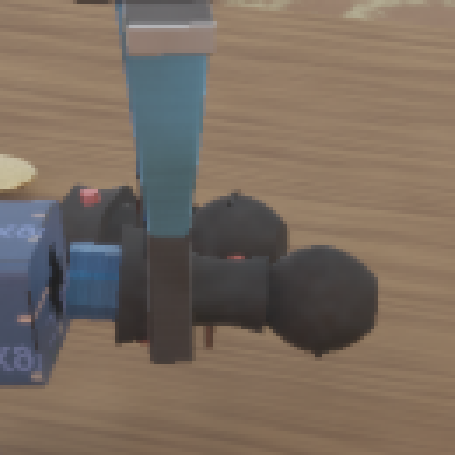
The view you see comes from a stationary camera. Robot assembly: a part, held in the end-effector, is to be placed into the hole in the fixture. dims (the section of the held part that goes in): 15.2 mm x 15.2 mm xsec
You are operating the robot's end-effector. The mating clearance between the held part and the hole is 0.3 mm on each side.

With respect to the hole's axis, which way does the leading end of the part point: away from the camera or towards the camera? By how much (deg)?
Towards, 9.6°
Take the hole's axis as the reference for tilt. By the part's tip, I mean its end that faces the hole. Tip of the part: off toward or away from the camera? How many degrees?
Toward, 9.6°
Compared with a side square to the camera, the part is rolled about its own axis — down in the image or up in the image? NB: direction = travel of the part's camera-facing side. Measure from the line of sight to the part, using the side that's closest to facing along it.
Down
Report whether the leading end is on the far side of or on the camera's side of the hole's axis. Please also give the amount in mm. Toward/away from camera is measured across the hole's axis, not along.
Hard to tell from this view: somewhere between 9 mm to the camera's side and 7 mm to the far side. A closer look or another angle would help.
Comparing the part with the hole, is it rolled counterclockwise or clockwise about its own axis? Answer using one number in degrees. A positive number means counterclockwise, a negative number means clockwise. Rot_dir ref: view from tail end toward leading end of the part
-6.7
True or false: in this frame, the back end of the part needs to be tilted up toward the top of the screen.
True
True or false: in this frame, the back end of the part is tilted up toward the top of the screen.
False
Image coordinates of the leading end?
(68, 279)
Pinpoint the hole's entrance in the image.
(55, 283)
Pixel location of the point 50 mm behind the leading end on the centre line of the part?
(299, 297)
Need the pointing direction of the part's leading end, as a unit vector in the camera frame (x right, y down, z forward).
[-0.99, -0.07, -0.14]
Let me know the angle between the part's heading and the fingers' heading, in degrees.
95.3°
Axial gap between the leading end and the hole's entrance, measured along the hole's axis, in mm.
2 mm
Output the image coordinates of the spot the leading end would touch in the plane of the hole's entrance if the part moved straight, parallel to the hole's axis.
(58, 280)
